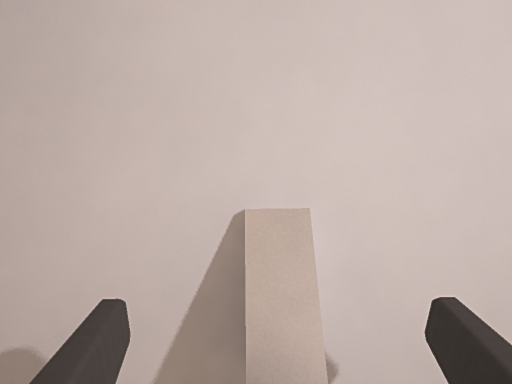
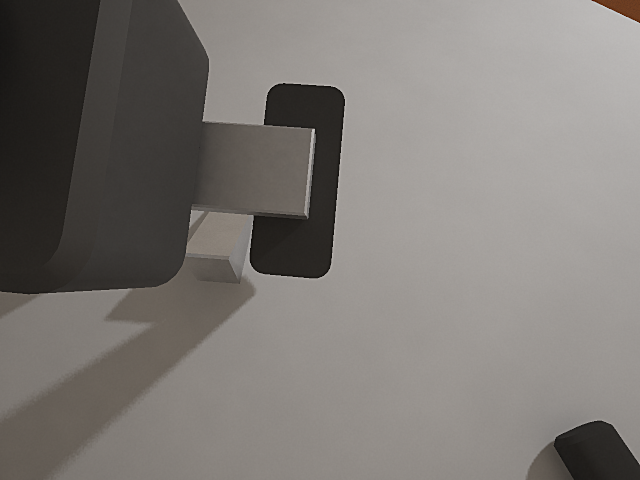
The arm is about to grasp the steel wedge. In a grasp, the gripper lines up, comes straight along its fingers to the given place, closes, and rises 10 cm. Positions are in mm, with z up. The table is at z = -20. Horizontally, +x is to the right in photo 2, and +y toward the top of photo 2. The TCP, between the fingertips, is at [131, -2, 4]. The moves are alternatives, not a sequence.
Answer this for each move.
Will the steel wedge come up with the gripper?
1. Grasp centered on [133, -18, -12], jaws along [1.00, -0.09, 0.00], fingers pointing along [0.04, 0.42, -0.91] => Yes.
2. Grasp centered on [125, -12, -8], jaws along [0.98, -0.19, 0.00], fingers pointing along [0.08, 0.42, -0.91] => Yes.
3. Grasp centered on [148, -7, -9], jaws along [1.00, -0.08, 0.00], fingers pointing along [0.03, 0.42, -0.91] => Yes.
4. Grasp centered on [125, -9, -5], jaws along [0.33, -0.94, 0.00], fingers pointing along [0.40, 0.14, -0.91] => No.
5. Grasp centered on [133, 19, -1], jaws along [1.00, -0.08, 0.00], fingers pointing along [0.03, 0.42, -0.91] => No.
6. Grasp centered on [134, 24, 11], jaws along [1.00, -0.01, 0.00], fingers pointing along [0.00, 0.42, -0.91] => No.
